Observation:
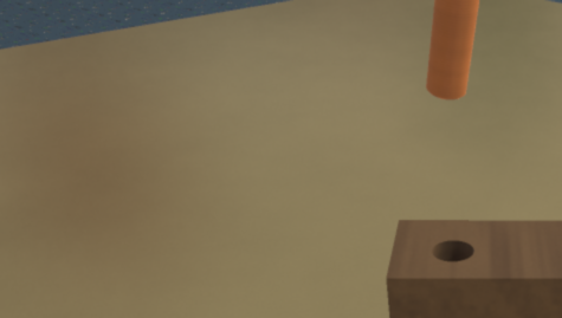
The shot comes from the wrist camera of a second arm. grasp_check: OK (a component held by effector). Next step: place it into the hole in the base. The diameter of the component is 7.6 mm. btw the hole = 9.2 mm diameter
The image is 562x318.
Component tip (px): [445, 90]
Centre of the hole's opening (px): [453, 250]
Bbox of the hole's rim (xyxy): [431, 240, 474, 261]
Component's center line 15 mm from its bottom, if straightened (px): [443, 6]
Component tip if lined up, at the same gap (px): [449, 90]
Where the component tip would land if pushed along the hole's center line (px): [450, 250]
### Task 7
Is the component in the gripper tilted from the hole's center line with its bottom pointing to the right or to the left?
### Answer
Left
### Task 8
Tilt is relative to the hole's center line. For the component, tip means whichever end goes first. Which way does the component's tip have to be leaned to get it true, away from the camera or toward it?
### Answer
Toward
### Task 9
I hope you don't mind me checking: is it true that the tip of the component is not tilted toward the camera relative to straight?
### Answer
Yes
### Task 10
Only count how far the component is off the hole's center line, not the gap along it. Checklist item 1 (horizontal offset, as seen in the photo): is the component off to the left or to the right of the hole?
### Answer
Left
